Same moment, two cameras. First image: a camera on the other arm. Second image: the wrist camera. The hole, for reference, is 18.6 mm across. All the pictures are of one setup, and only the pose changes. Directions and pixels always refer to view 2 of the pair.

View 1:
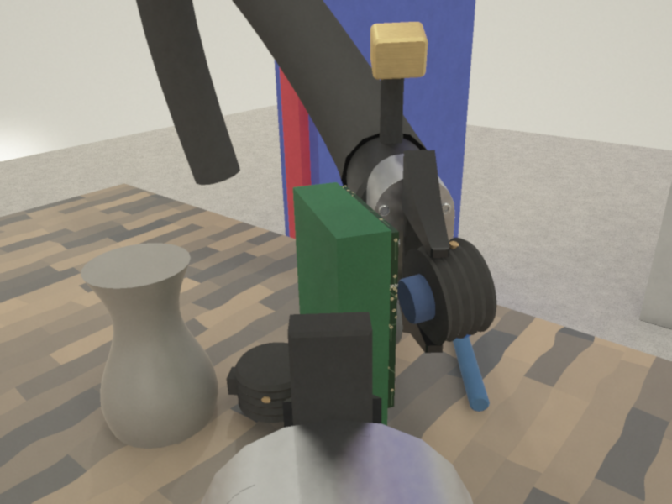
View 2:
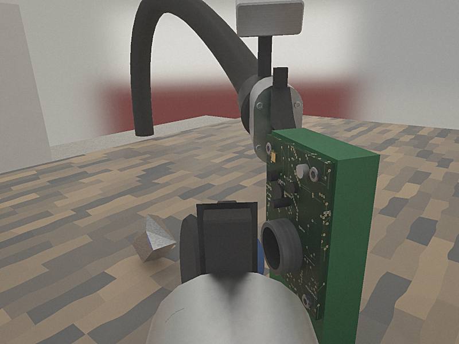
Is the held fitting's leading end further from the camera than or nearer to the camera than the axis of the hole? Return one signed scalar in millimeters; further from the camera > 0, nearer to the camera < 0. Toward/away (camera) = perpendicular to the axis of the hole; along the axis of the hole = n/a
-5

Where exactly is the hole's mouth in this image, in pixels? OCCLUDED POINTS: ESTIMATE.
(270, 248)

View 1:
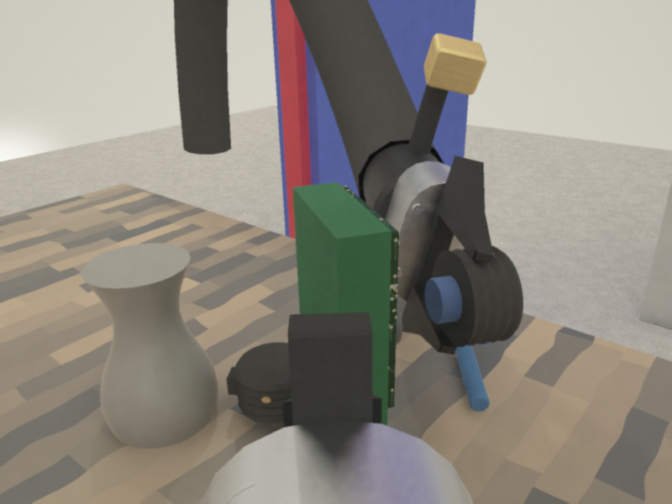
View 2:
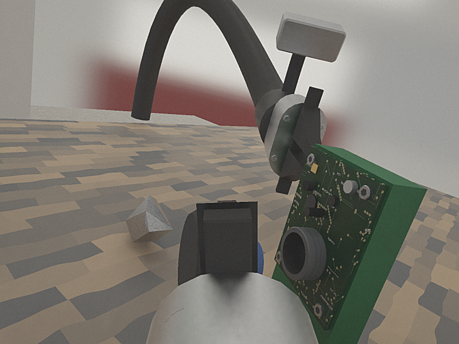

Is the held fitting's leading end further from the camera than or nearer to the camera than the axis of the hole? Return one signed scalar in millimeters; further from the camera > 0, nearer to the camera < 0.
-4

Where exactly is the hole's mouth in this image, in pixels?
(293, 252)

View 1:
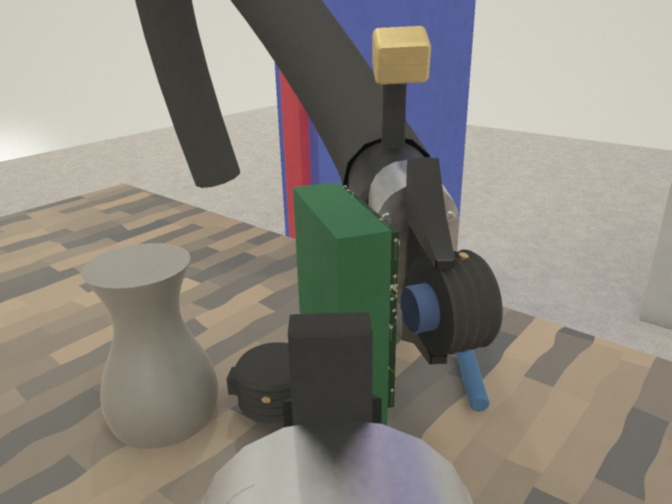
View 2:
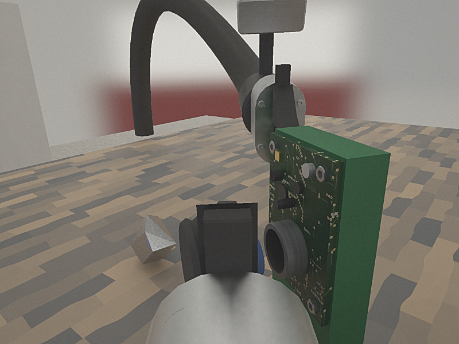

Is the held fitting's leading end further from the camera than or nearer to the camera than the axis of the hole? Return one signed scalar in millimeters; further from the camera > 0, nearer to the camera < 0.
0

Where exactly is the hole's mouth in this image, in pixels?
(274, 250)
